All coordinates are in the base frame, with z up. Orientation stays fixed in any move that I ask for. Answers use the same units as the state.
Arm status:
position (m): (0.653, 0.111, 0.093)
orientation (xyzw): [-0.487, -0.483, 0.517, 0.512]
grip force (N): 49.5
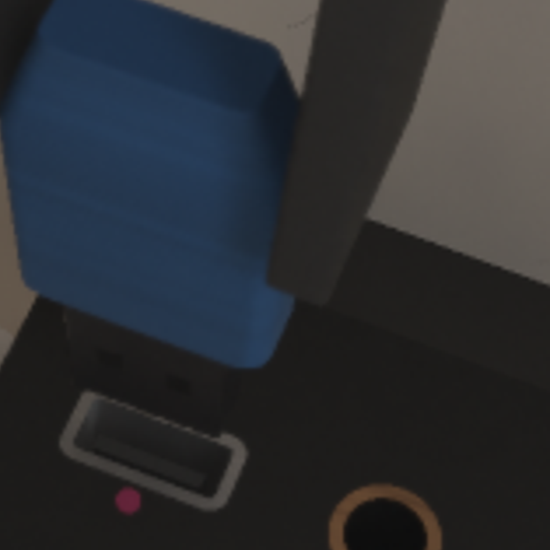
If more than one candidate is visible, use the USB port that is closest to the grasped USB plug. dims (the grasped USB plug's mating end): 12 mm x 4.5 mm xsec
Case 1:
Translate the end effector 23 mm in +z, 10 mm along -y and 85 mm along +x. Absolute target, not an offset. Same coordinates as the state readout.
(0.738, 0.101, 0.116)
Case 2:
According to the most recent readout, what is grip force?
49.5 N
